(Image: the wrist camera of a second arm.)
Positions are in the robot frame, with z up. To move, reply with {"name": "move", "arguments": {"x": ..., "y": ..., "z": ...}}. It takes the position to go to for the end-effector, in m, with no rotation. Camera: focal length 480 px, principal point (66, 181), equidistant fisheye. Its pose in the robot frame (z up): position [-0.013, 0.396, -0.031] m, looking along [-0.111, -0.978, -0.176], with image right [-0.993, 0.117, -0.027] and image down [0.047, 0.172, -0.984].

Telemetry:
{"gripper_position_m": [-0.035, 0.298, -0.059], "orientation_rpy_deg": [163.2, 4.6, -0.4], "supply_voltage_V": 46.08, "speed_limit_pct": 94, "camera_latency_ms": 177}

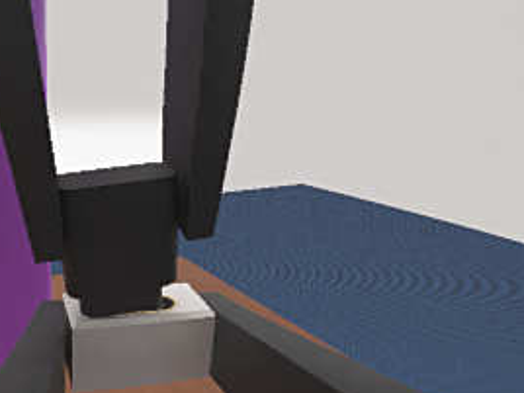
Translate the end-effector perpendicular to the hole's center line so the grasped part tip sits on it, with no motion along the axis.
{"name": "move", "arguments": {"x": -0.040, "y": 0.294, "z": -0.059}}
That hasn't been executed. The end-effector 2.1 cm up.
{"name": "move", "arguments": {"x": -0.035, "y": 0.298, "z": -0.038}}
